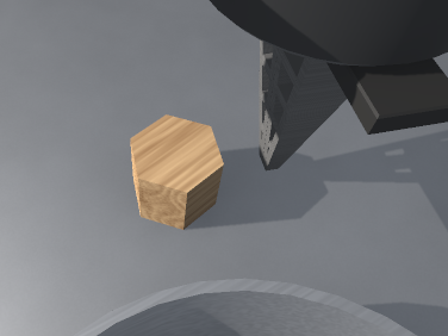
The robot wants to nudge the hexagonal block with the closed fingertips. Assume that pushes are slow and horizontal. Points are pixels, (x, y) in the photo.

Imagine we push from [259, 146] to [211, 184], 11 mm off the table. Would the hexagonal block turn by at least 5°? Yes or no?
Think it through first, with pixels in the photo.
In the photo, it goes mostly left.
The center of mass is at [174, 172].
The push's line passes below the center of mass.
Pushing left, below the center of mass, turns it clockwise.
Answer: Yes
